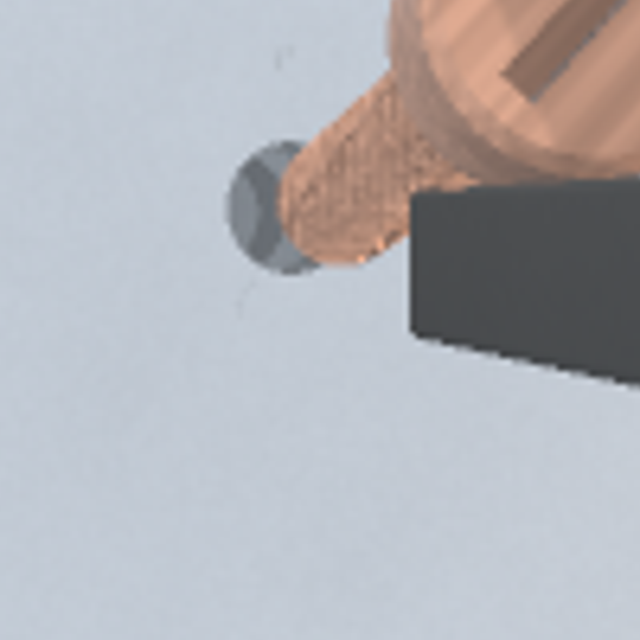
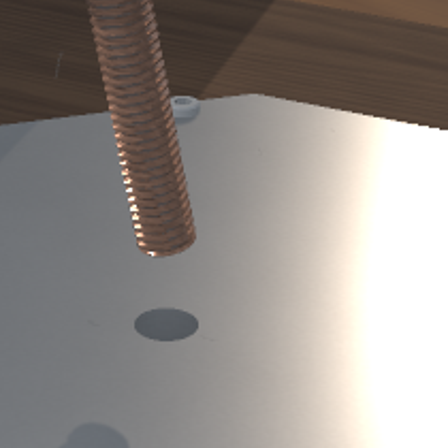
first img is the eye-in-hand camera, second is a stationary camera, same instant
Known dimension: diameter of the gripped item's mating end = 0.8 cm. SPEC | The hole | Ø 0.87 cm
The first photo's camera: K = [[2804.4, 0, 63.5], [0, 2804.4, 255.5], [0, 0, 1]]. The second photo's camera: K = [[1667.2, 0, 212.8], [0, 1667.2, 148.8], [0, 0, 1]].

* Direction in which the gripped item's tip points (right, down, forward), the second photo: [0.16, 0.88, 0.45]
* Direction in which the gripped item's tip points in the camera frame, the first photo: [-0.15, 0.18, 0.97]
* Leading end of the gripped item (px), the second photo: [167, 242]
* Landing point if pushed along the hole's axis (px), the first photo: [276, 208]

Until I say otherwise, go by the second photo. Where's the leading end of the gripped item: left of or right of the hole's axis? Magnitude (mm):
0 mm

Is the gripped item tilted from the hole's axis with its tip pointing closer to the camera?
No
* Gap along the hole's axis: 13 mm
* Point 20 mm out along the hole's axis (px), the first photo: [391, 202]
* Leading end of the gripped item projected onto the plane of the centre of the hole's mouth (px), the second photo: [166, 328]
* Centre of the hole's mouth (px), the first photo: [291, 208]
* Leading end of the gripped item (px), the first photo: [337, 205]
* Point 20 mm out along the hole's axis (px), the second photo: [168, 189]
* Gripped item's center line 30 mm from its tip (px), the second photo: [125, 31]
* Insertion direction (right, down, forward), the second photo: [-0.02, 0.91, 0.42]
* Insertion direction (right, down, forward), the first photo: [-0.21, 0.00, 0.98]
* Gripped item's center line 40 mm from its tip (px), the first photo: [549, 39]
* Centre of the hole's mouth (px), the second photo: [166, 324]

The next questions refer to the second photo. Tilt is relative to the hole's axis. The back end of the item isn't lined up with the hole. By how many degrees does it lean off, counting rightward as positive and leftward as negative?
-10°

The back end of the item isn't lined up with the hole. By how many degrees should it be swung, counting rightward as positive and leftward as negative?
+10°

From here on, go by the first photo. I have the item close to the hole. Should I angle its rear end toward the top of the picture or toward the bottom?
Bottom

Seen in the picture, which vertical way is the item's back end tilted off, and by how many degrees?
Up, 10°
